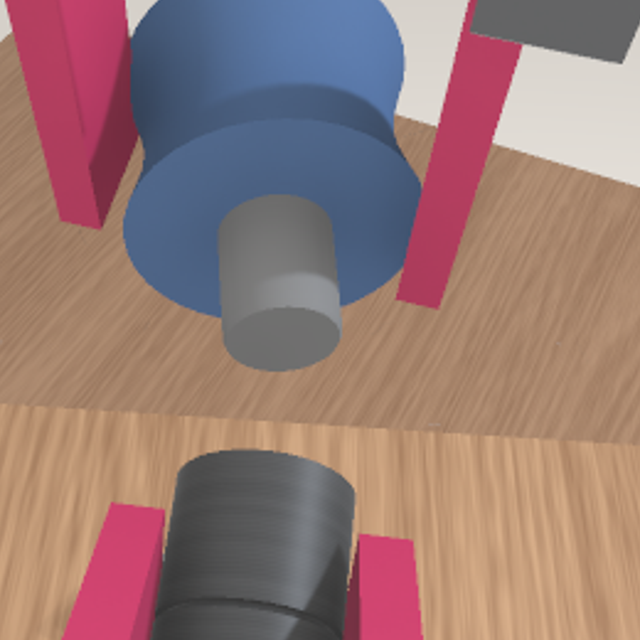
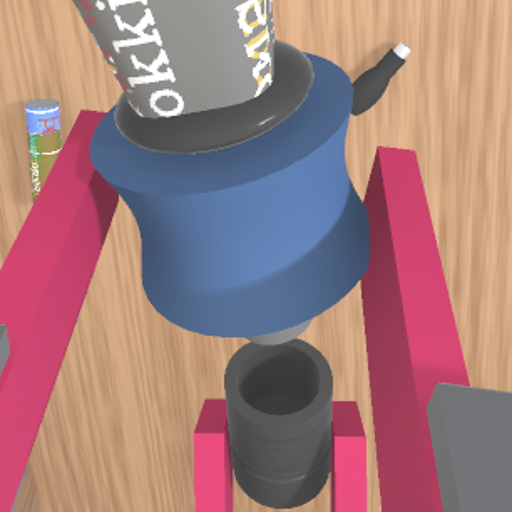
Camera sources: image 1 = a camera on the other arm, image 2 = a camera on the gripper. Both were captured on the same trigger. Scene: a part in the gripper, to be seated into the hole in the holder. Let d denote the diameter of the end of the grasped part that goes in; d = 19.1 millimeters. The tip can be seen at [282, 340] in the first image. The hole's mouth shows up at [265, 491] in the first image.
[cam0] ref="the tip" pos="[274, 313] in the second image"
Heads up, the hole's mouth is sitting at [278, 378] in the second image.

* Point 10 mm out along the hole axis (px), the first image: [273, 432]
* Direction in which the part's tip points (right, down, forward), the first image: [0.05, 0.92, -0.38]
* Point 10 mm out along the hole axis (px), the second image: [277, 351]
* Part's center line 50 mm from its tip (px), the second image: [223, 128]
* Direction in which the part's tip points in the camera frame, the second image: [0.23, 0.83, 0.51]
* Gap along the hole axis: 25.4 mm
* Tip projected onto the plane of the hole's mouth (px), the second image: [277, 384]
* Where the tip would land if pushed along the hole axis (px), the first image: [264, 485]

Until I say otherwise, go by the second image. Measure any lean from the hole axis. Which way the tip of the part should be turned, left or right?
It should be turned to the left.

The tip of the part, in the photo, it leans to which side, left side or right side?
right

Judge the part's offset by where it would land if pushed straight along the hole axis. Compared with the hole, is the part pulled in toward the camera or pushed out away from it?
Pulled in

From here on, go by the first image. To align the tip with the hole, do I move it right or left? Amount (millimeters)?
Right, 0.2 mm

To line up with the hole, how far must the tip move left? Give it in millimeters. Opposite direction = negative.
-0.2
